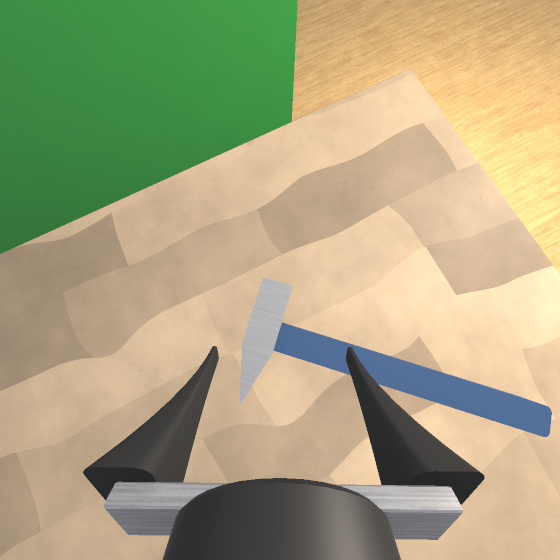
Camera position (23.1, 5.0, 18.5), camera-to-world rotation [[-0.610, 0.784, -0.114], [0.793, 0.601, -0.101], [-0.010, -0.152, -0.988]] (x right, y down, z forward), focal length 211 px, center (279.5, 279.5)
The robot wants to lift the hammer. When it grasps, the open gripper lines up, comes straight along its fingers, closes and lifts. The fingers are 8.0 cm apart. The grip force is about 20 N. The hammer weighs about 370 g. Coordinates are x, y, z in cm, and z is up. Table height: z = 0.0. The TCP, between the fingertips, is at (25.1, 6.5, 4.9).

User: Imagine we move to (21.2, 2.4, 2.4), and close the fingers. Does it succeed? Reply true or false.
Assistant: false

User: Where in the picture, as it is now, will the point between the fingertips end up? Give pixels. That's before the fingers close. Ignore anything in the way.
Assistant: (270, 272)

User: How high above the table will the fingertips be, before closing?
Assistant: 2.4 cm
